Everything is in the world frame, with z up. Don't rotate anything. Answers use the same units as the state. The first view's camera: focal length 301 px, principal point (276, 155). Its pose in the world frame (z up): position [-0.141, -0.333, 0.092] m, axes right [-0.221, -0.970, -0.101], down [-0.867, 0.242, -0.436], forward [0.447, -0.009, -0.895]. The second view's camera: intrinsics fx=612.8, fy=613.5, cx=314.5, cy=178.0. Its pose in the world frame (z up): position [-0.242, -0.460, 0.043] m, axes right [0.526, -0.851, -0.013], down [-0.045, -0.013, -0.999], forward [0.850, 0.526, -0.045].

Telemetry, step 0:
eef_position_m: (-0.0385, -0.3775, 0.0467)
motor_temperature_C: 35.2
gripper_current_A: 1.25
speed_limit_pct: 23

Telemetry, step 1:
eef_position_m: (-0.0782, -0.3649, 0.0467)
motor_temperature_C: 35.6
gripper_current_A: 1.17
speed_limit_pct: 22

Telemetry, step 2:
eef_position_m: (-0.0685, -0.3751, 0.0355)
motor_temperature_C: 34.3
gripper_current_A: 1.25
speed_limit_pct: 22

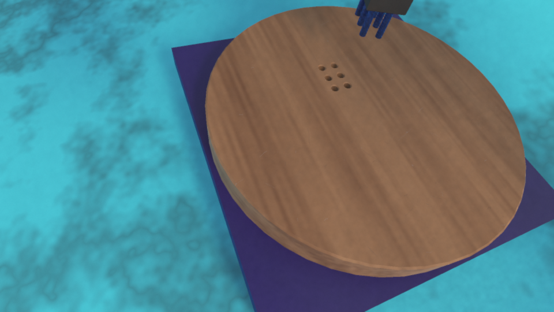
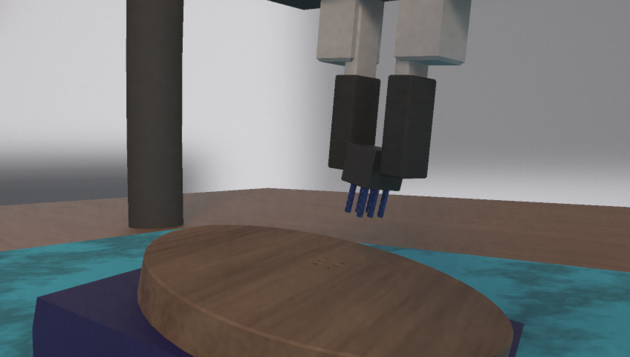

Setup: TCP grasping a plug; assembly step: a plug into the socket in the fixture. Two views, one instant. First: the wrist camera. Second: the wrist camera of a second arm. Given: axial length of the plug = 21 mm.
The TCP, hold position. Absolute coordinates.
(-0.0685, -0.3751, 0.0355)
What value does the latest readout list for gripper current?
1.25 A
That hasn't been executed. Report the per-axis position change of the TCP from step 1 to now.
(0.0097, -0.0102, -0.0112)
